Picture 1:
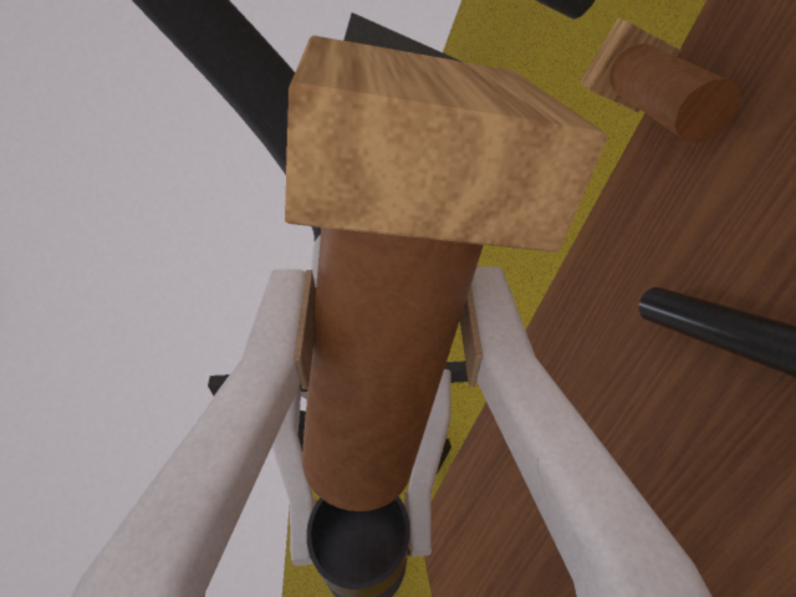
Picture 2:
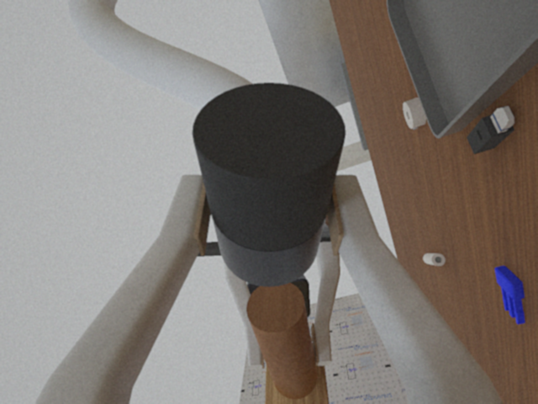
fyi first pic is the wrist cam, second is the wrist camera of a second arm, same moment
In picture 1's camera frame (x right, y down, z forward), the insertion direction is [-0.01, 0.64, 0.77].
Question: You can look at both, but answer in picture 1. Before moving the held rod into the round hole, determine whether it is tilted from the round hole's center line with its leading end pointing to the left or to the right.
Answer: Left

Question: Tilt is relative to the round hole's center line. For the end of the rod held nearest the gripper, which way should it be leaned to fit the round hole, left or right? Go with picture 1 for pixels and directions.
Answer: left

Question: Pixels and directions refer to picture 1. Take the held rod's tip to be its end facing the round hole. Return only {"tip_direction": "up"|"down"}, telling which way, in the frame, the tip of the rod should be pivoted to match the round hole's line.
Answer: {"tip_direction": "up"}

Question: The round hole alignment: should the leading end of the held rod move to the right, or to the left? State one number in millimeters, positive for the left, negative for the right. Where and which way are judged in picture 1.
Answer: 2.4

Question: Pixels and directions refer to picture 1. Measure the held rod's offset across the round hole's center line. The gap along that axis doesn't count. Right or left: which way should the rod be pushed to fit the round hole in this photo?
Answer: It should be pushed to the left.

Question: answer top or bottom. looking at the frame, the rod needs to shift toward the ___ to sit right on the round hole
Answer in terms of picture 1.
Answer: bottom

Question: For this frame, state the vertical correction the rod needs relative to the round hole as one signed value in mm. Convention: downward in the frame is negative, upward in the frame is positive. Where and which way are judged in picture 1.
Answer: -3.7 mm

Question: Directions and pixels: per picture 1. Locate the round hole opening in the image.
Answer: (358, 529)

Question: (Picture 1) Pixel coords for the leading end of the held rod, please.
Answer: (357, 458)

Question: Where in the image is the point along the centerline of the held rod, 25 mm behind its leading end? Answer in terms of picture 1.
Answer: (372, 384)

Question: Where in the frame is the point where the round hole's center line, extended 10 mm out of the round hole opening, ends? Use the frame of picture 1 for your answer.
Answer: (356, 520)

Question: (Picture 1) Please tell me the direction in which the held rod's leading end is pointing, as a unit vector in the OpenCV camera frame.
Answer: [-0.17, 0.80, 0.57]

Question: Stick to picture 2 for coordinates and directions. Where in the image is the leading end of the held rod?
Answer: (275, 304)

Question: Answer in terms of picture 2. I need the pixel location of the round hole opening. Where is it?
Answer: (268, 239)

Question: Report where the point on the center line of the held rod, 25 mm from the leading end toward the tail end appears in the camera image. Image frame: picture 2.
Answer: (283, 334)

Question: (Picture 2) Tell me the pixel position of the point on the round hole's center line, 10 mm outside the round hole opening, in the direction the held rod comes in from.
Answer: (268, 254)

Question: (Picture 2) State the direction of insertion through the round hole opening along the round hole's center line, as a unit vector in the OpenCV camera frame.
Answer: [0.00, -0.62, -0.78]

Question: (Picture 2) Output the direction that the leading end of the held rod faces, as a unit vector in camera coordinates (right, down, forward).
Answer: [-0.18, -0.78, -0.60]

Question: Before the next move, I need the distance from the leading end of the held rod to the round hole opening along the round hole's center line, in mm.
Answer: 48.3 mm

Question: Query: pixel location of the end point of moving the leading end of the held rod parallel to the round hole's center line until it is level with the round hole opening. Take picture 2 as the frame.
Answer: (277, 249)

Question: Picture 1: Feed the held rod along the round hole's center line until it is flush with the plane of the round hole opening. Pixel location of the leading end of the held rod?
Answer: (366, 516)

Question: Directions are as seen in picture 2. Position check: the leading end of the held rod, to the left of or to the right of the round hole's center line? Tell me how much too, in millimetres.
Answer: Right, 2.8 mm

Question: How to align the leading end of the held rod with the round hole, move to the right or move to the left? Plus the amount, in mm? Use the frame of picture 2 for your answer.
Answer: Left, 2.8 mm
